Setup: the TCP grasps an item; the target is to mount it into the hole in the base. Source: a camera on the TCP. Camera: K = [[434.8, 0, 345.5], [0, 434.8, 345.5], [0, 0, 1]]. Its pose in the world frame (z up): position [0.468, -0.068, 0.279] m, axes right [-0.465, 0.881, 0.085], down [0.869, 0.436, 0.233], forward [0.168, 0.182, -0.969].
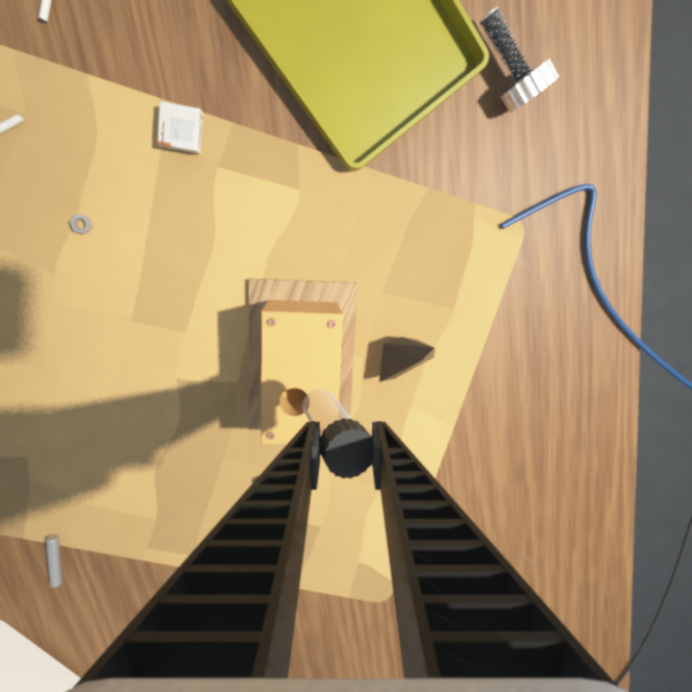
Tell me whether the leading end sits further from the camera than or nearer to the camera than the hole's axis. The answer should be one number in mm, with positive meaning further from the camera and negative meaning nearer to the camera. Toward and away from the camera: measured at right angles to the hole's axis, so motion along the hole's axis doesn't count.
-13.8

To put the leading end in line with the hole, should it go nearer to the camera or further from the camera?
Further

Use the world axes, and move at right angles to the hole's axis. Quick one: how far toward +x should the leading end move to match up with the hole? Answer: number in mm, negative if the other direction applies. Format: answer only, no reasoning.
17.6

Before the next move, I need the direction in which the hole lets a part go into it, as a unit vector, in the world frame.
[0.00, 0.00, -1.00]

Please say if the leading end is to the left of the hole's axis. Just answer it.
No

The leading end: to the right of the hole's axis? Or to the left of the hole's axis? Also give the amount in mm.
Right, 12.0 mm

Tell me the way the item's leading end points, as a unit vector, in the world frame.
[0.09, -0.18, -0.98]

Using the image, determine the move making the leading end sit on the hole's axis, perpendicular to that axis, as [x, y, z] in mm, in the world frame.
[17.6, -4.8, 0.0]

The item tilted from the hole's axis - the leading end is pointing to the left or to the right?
Left

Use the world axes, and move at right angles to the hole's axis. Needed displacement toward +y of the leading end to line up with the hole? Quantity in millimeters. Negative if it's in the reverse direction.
-4.8

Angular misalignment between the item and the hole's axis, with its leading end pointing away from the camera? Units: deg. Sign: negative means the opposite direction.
0
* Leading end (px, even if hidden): (318, 403)
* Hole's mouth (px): (294, 402)
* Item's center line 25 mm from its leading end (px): (332, 425)
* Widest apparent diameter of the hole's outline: 31 px
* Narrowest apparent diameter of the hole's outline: 28 px
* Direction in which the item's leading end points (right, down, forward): [-0.29, -0.23, 0.93]
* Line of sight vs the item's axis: 25°
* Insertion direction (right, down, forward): [-0.08, -0.23, 0.97]
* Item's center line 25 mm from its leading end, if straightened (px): (320, 425)
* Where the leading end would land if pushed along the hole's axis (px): (317, 378)
